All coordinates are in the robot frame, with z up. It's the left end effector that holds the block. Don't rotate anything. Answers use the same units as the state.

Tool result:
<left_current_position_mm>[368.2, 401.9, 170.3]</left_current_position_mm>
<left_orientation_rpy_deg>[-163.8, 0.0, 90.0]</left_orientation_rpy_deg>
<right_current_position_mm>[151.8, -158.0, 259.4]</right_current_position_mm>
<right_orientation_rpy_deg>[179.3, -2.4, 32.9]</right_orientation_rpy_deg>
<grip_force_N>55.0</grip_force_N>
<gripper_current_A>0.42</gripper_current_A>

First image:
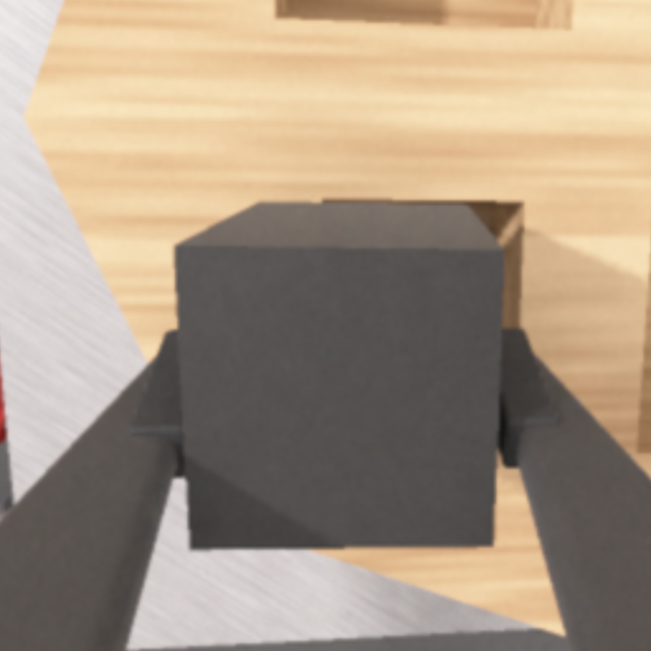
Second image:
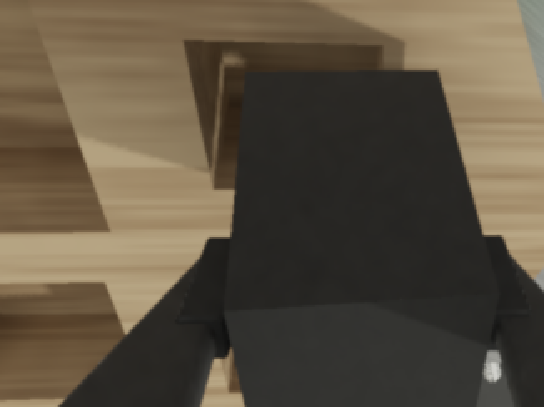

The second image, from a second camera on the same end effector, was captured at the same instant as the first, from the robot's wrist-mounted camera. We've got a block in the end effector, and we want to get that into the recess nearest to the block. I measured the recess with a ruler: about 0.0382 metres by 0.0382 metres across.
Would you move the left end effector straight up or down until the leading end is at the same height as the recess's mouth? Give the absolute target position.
[368.2, 401.9, 163.1]
